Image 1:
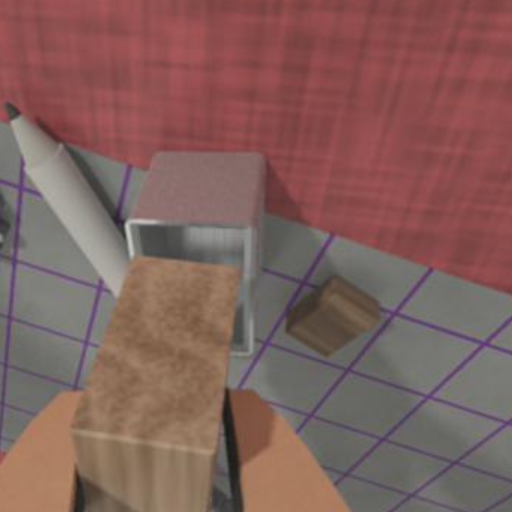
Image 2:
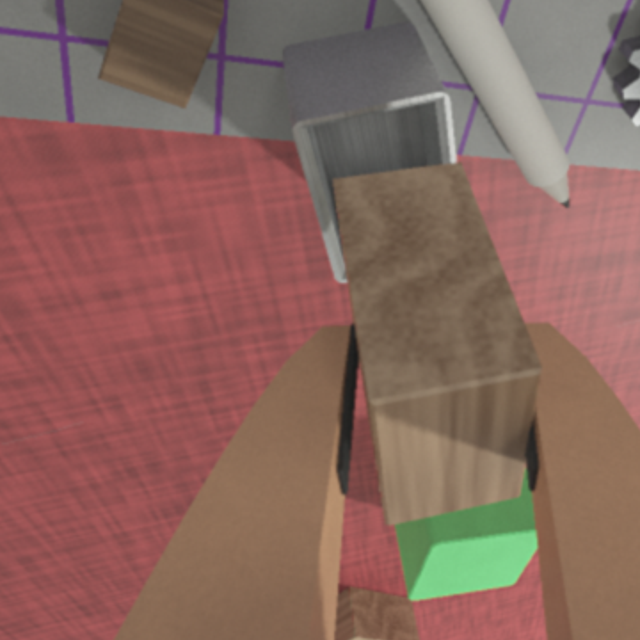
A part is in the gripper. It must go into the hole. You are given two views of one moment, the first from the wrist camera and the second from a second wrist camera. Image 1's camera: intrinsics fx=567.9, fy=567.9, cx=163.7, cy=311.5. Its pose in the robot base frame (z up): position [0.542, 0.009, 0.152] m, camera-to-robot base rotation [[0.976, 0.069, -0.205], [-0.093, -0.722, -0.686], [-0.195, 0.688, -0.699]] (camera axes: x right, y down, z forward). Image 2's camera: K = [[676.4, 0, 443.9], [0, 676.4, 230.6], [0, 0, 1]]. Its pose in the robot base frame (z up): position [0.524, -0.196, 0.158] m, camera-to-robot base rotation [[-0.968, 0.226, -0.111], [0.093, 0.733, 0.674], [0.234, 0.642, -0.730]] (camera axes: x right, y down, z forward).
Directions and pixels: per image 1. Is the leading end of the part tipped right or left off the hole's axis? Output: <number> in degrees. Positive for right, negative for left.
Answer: -0.6

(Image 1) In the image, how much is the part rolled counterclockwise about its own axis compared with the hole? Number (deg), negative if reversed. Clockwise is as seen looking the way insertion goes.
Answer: -5.3

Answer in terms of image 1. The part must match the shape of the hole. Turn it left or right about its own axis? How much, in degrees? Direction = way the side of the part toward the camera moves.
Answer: left, 5.3°

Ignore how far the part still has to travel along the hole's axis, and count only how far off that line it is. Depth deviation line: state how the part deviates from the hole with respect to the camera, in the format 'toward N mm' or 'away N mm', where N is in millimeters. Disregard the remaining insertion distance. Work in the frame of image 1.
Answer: toward 2.1 mm

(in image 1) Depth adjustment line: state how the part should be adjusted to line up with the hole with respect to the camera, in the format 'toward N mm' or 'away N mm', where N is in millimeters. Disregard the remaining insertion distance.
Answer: away 2.1 mm

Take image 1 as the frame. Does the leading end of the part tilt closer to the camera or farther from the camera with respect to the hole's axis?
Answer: farther

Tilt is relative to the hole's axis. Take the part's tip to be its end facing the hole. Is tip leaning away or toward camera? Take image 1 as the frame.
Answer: away

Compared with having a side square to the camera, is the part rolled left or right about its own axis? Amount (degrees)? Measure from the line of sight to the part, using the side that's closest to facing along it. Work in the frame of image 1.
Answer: left, 7.6°

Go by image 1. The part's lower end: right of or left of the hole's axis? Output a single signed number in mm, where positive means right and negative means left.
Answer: -0.8

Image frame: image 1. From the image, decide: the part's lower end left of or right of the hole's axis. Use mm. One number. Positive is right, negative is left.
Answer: -0.8

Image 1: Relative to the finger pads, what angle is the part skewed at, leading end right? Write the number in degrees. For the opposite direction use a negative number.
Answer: 11.5
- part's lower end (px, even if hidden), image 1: [184, 321]
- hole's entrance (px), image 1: [193, 293]
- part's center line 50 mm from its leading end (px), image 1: [145, 493]
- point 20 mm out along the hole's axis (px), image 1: [181, 345]
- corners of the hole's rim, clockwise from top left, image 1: [136, 228], [243, 233], [243, 348], [153, 341]
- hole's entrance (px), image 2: [387, 196]
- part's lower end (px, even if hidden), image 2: [401, 242]
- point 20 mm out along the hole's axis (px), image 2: [404, 254]
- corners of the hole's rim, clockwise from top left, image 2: [307, 132], [436, 104], [453, 248], [346, 274]
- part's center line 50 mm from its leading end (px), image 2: [453, 446]
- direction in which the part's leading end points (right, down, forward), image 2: [-0.22, -0.67, 0.71]
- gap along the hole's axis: 13.7 mm
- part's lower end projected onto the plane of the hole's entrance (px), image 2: [390, 203]
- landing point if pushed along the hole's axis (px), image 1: [192, 287]
